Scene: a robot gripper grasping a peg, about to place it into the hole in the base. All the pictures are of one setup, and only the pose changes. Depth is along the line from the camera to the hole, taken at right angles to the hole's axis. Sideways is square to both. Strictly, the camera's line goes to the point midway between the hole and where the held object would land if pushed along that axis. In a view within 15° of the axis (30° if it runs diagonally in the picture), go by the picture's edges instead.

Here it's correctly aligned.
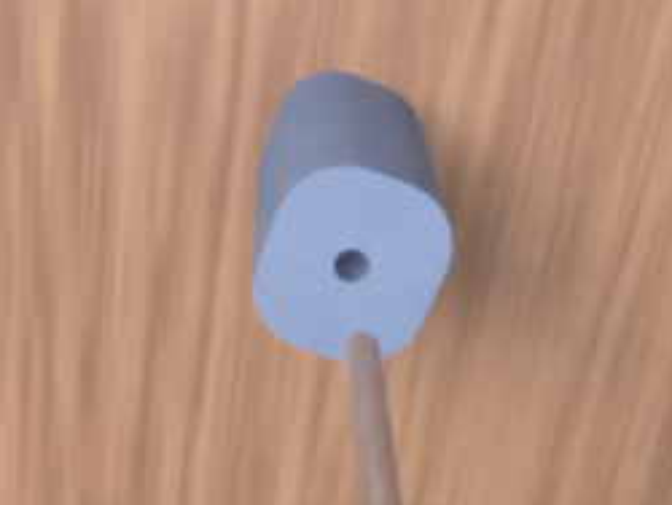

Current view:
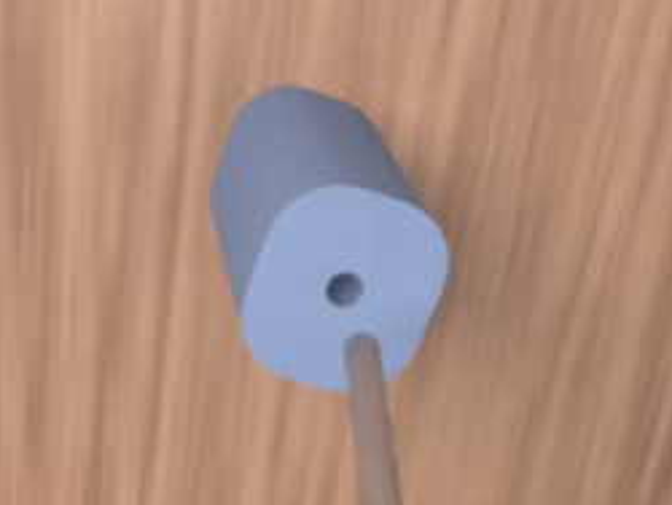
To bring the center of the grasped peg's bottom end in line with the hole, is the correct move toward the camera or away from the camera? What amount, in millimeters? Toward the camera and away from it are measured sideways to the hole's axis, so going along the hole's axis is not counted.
toward, 1.0 mm
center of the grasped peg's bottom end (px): [361, 347]
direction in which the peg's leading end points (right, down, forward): [-0.04, -0.56, 0.83]

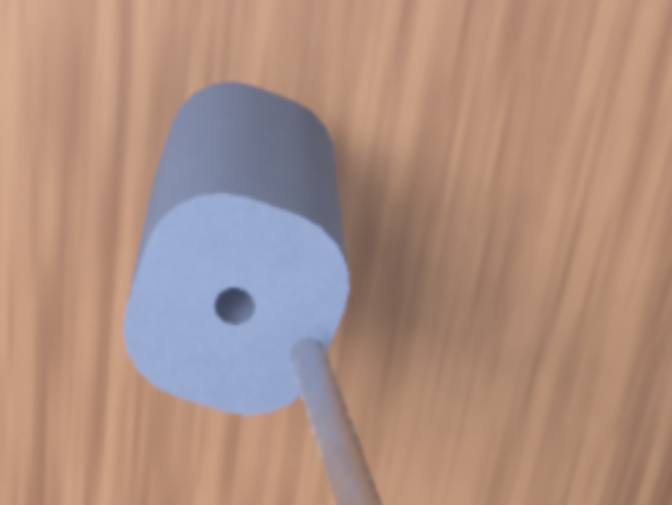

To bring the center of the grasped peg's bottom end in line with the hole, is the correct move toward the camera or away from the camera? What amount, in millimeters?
toward, 4.9 mm

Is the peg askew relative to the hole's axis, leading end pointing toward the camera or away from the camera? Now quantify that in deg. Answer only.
away, 0.9 degrees
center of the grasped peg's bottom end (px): [307, 352]
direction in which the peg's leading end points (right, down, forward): [-0.16, -0.54, 0.82]

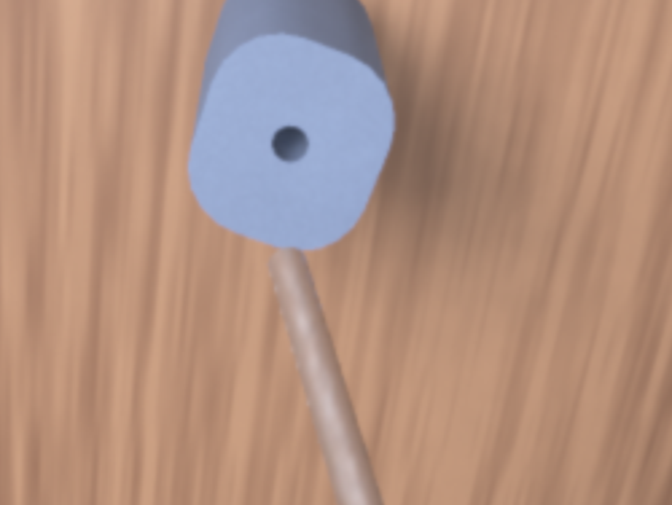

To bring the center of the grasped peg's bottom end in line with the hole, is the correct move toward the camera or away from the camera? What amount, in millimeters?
toward, 3.4 mm

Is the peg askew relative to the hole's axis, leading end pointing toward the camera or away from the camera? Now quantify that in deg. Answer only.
toward, 19.3 degrees
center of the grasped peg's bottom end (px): [286, 259]
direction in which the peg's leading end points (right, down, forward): [-0.22, -0.77, 0.59]

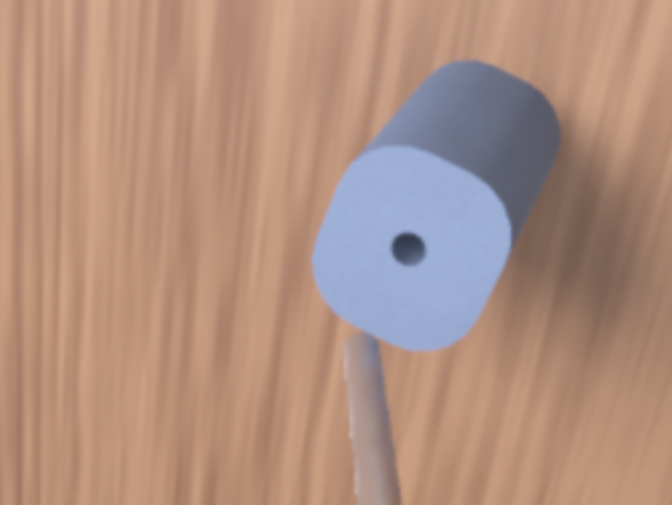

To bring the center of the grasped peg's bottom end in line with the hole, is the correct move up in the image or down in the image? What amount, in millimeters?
up, 2.9 mm

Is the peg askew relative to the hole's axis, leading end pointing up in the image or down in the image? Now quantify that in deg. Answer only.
up, 0.7 degrees
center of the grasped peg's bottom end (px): [361, 347]
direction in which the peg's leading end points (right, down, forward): [-0.04, -0.56, 0.83]

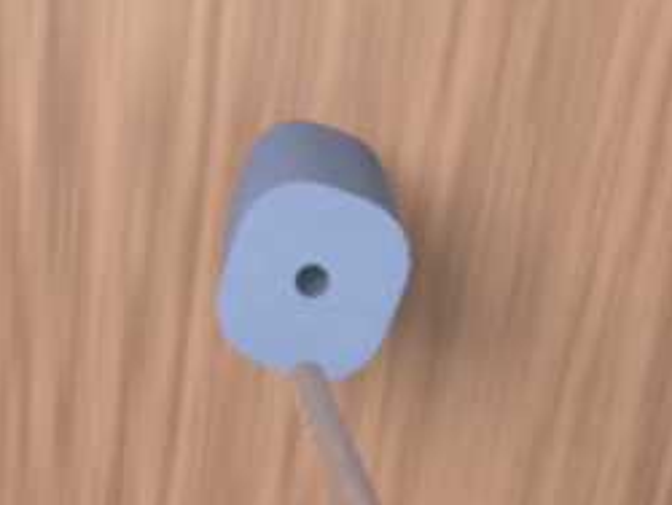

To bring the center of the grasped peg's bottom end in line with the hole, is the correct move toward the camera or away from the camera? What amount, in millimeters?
toward, 2.6 mm

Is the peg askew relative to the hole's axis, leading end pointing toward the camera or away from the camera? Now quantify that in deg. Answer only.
toward, 2.1 degrees
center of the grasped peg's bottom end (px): [305, 376]
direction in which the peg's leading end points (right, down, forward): [-0.17, -0.48, 0.86]

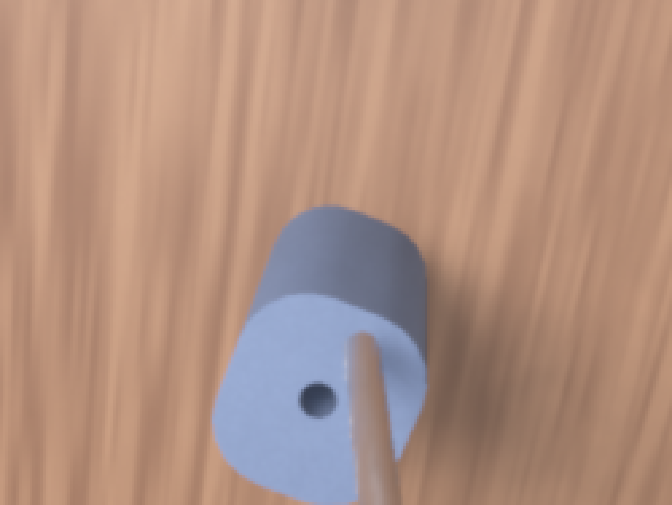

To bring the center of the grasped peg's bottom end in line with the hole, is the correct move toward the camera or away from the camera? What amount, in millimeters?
away, 8.6 mm

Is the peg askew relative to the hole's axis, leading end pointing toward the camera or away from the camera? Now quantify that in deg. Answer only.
toward, 6.1 degrees
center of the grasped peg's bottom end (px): [361, 347]
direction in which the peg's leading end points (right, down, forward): [-0.04, -0.56, 0.83]

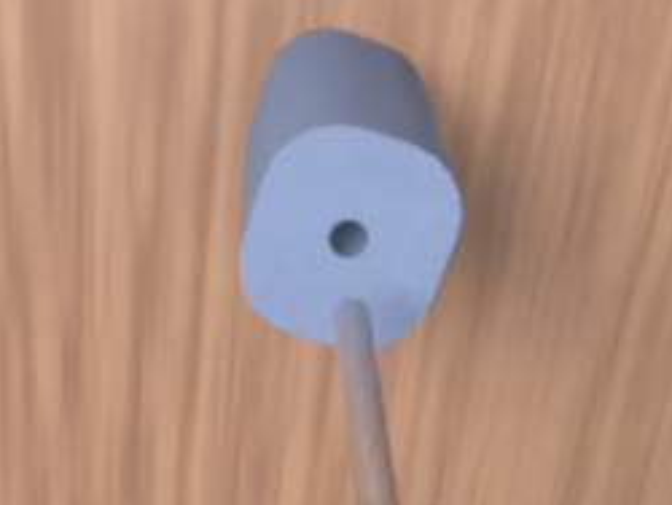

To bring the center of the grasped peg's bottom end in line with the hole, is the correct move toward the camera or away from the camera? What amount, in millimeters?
toward, 5.4 mm

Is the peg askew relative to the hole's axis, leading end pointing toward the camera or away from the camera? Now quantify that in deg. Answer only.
toward, 6.9 degrees
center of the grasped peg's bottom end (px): [350, 312]
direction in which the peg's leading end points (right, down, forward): [-0.06, -0.65, 0.75]
